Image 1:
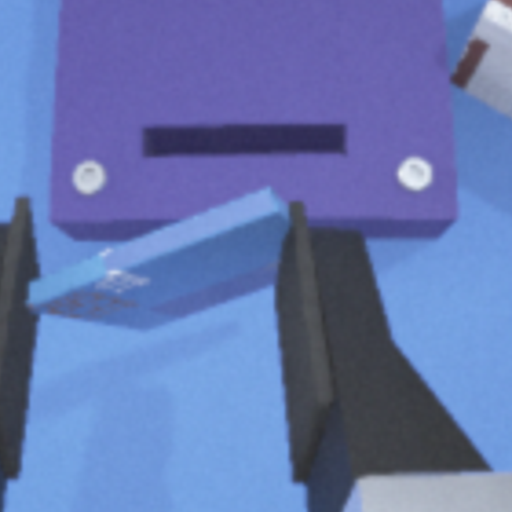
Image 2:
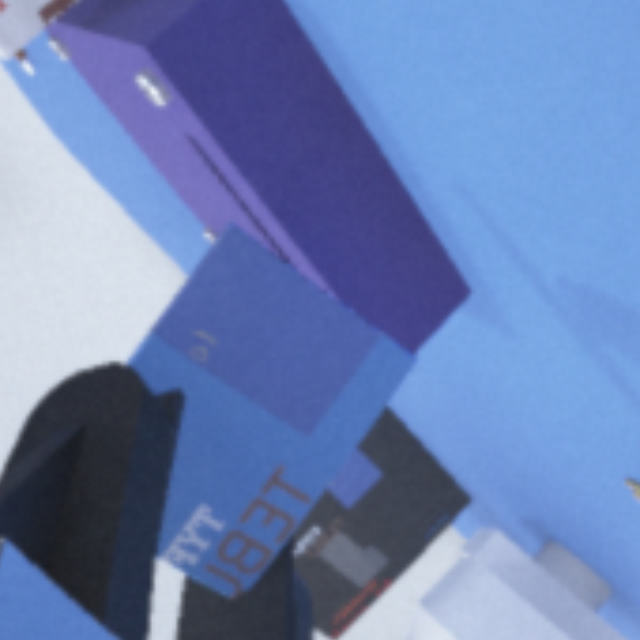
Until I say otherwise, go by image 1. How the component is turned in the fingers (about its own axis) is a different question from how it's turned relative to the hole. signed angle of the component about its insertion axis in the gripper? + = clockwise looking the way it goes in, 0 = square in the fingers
-18°

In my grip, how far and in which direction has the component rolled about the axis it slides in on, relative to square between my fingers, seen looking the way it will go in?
18° counterclockwise

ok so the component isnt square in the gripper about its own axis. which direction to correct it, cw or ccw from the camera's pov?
cw

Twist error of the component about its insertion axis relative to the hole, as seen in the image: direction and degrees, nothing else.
counterclockwise 18°

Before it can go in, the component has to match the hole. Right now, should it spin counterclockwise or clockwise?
clockwise

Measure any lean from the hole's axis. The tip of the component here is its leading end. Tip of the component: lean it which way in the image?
Left

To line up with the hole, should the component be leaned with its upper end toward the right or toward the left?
Its upper end should be leaned toward the right.

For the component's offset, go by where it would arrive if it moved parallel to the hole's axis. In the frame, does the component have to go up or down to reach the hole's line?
It has to go up in the frame.

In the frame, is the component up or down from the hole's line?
It's down from the line in the frame.

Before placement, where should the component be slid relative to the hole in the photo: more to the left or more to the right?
It should be slid more to the right.

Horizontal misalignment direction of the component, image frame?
left
